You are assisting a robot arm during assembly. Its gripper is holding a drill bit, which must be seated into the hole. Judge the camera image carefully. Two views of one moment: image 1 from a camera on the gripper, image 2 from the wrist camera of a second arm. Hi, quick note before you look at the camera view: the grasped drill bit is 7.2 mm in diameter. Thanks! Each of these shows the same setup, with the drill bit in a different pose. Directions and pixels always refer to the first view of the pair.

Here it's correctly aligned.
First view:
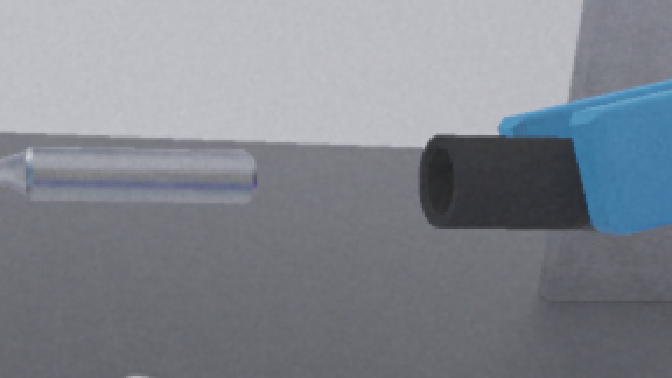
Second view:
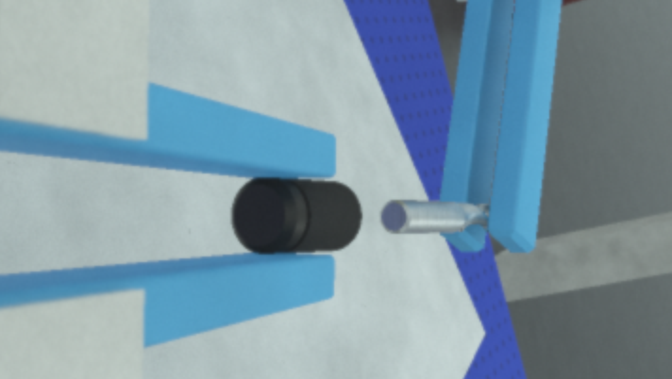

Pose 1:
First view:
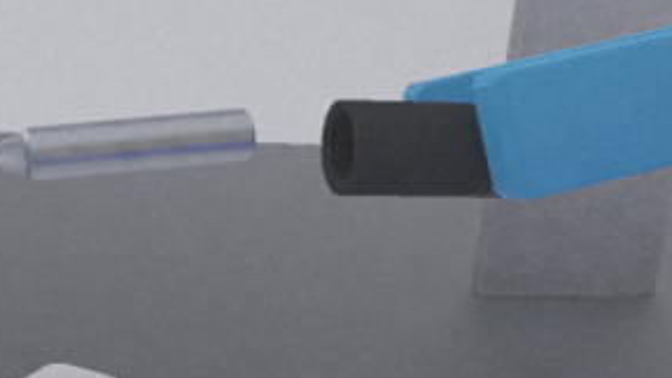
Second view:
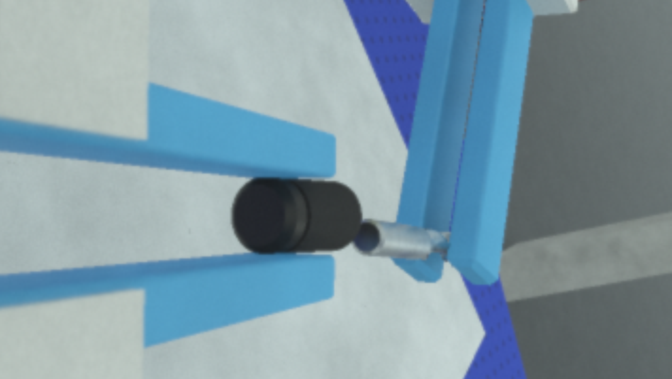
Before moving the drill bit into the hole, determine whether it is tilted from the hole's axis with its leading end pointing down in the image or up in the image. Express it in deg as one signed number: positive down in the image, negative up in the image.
-6

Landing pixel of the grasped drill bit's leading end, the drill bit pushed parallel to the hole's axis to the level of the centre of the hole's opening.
(327, 135)

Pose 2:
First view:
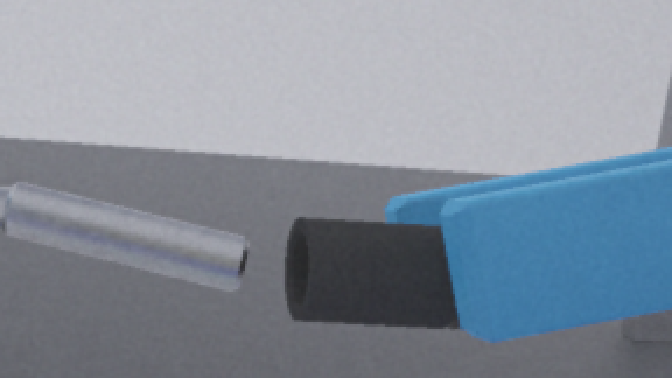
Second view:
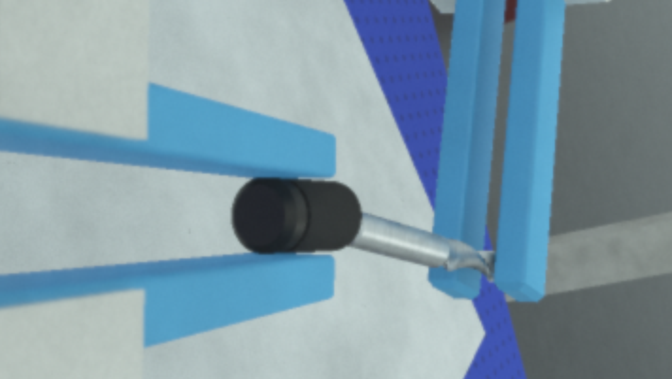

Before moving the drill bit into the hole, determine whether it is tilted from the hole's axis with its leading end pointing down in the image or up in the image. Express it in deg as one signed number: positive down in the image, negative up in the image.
+11

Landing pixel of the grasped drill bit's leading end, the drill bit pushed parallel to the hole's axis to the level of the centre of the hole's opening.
(293, 268)

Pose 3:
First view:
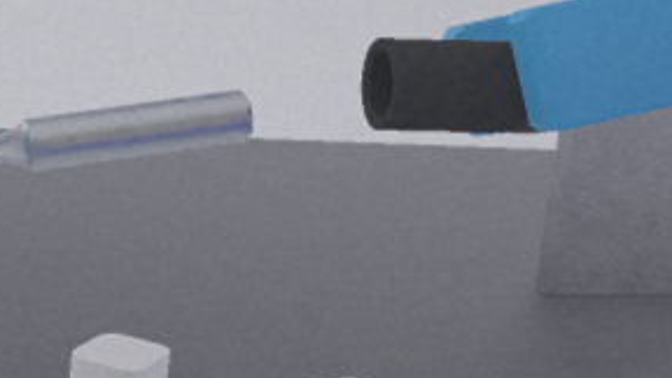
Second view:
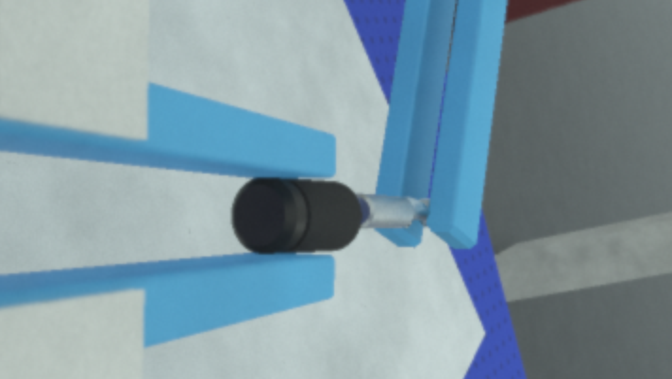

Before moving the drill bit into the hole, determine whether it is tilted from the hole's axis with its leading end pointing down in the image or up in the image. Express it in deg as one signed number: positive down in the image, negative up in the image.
-9

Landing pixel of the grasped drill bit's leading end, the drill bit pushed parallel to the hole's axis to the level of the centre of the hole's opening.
(380, 117)
